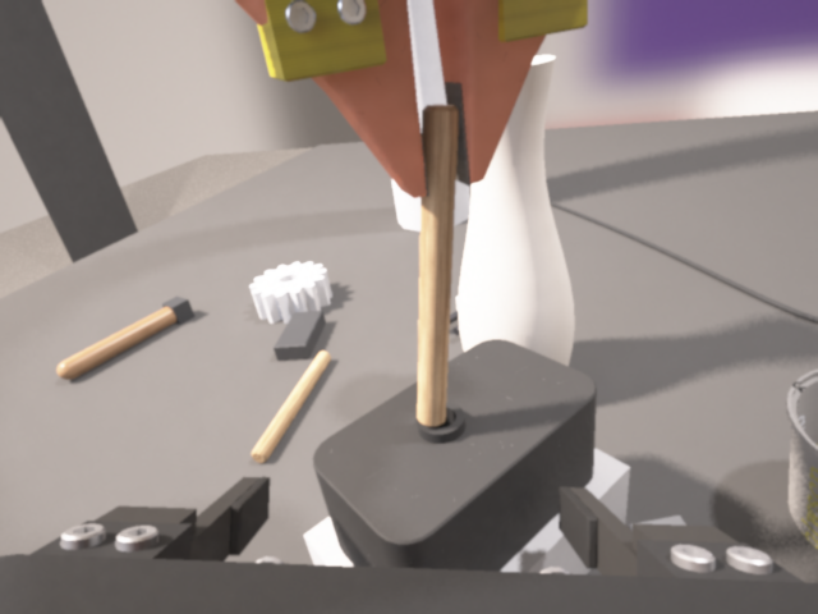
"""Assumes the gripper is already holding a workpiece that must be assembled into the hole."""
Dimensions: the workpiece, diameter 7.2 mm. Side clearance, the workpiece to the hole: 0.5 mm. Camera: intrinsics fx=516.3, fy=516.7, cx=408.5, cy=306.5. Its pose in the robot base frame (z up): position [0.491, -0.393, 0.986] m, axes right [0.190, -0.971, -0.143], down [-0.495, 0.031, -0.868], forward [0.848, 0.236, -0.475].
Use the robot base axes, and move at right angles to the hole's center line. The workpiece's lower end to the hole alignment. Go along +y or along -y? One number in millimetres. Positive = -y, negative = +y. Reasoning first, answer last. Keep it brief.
Move right ≈ 2.3 mm, along [0.25, -0.97, 0.00]
Move to the far side ≈ 1.2 mm, along [0.97, 0.25, 0.00]
y: 2.3 × -0.97 + 1.2 × 0.25 = -1.9 mm
=> +1.9
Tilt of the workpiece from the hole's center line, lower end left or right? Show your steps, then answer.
Lower end at [431, 420]
50 mm back along its center line: [437, 228]
If it were straight, that would be at [402, 236]
The difference has a component of 36.1 px right
At about 4.74 px/mm, that's 36.1 / 4.74 = 7.6 mm
Its tail end leans asin(7.6 / 50) = 9° that way, so its lower end points left
=> left
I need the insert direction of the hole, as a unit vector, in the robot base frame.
[0.00, 0.00, -1.00]
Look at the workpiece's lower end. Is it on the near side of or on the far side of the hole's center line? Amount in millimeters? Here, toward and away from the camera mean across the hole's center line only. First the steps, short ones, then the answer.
Lower end at [431, 420], hole at [440, 417]
Gap along the axis ≈ 0.6 mm
Pushed straight in, it lands at [431, 421]
Its miss has a component of 3.1 px to the near side
Scale that way ≈ 2.63 px/mm
Offset = 3.1 / 2.63 = 1.2 mm
=> near side, 1.2 mm
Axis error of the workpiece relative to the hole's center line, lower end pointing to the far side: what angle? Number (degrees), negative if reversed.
-3
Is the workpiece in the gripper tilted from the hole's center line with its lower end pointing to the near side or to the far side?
near side
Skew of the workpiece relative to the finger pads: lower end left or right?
left
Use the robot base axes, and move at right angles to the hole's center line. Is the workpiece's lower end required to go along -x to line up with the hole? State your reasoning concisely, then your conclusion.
Move right ≈ 2.3 mm, along [0.25, -0.97, 0.00]
Move to the far side ≈ 1.2 mm, along [0.97, 0.25, 0.00]
x: 2.3 × 0.25 + 1.2 × 0.97 = 1.7 mm
=> no
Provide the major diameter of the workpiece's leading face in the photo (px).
21 px
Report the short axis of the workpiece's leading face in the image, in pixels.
13 px
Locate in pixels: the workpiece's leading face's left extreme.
[421, 420]
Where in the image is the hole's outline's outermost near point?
[442, 428]
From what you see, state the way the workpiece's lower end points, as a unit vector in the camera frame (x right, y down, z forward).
[-0.01, 0.91, 0.42]
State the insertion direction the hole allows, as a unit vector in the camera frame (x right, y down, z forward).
[0.14, 0.87, 0.47]
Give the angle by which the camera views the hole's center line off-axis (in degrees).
49 degrees
